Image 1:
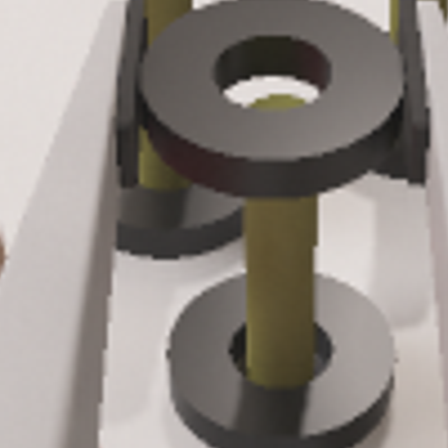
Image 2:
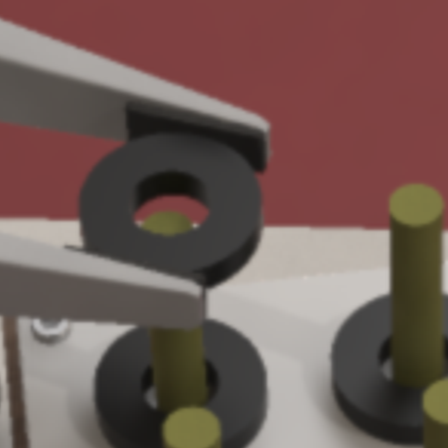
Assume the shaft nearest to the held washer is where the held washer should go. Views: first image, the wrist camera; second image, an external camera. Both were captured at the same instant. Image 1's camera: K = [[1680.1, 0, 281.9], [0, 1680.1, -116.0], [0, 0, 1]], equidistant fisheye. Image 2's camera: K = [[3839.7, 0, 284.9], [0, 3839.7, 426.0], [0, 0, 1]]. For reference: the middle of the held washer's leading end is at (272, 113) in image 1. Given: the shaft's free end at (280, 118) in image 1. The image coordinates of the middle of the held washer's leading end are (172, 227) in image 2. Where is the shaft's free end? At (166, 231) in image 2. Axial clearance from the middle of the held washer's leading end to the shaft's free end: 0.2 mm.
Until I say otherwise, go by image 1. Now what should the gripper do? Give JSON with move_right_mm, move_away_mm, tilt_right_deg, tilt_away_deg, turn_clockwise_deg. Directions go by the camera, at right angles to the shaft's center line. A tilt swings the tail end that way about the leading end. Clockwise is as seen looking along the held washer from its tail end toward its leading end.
{"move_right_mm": 0.9, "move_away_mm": -0.6, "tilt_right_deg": 0, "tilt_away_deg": 0, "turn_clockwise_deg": 0}
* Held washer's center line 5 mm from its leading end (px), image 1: (272, 77)
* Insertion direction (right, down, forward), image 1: [0.00, 0.84, 0.54]
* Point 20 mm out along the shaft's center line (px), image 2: (159, 142)
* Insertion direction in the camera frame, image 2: [0.03, 0.61, 0.79]
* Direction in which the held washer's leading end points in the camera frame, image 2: [0.03, 0.60, 0.80]
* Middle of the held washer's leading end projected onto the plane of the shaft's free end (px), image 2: (172, 228)
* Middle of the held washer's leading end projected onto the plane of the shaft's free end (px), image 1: (272, 115)
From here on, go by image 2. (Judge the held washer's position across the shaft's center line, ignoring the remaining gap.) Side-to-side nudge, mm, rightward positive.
-1 mm
